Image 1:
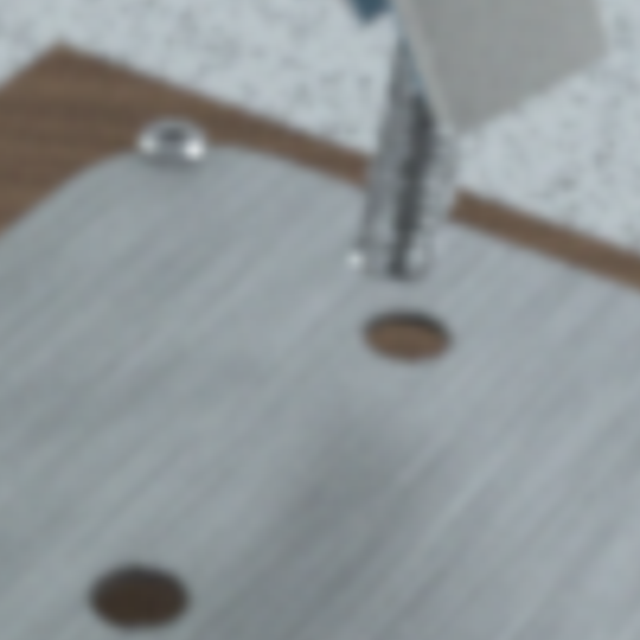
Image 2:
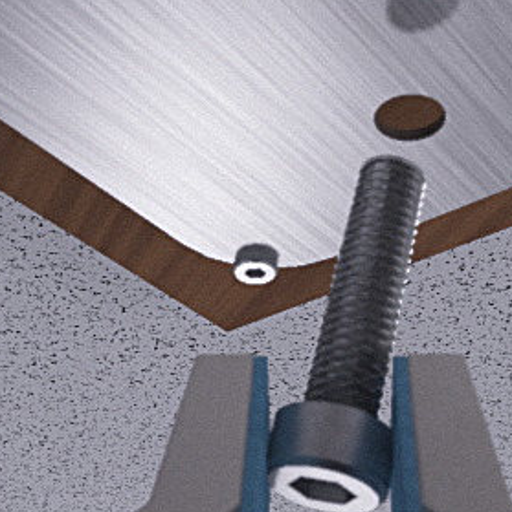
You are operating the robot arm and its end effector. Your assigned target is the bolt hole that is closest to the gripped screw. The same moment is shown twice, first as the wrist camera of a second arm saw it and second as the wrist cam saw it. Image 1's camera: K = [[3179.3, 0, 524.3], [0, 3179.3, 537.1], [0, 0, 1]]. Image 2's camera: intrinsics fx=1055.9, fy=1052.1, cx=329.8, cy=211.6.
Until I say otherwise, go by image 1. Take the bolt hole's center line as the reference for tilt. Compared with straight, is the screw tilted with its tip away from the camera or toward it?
It's tilted with its tip away from the camera.

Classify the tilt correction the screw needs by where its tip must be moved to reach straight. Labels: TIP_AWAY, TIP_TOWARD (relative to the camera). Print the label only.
TIP_TOWARD

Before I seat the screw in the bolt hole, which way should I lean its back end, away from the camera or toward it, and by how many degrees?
Away from the camera, by 10 degrees.

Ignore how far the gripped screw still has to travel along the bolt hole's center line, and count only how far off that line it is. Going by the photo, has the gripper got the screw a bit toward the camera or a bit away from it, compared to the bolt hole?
A bit toward the camera, 4 mm.

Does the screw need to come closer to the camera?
No.

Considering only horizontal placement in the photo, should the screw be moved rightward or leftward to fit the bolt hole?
It should be moved rightward.

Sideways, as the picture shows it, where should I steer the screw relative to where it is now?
Further right

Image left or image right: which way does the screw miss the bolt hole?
Image left

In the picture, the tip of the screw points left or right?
left

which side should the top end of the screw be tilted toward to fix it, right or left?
left
